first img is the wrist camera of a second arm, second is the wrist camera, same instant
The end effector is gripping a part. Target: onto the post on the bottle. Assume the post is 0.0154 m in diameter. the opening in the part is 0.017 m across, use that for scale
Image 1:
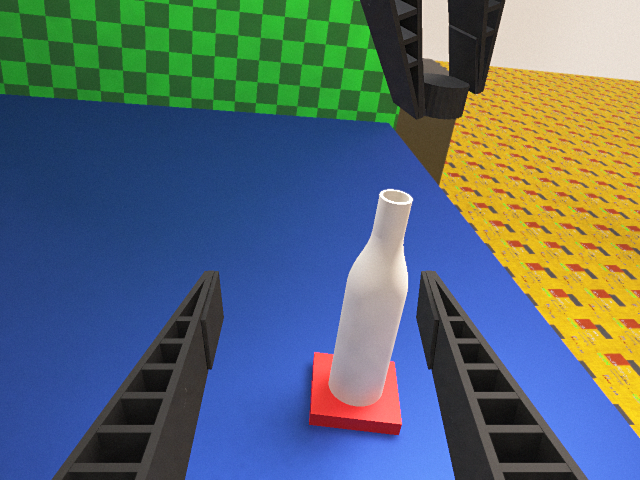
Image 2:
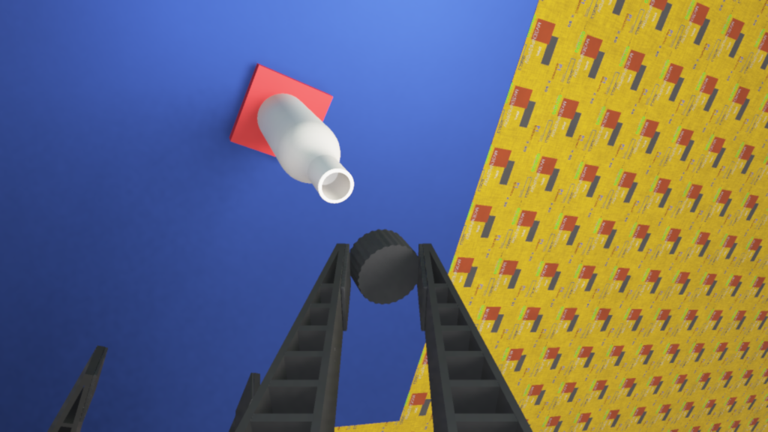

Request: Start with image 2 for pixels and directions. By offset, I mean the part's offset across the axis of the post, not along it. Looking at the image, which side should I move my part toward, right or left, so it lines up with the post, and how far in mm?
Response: Left, 1.9 mm
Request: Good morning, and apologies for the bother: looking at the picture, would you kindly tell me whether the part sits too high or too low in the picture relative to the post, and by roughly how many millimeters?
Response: Too low, by 10.8 mm
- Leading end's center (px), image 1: (434, 110)
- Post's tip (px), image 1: (396, 196)
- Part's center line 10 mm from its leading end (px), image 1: (440, 86)
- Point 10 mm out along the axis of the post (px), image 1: (400, 176)
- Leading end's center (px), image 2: (377, 258)
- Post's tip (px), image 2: (336, 186)
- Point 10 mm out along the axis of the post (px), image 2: (343, 195)
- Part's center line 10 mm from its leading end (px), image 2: (387, 271)
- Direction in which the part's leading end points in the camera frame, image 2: [-0.35, -0.39, 0.85]
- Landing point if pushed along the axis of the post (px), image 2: (341, 209)
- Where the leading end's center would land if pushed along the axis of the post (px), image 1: (412, 206)
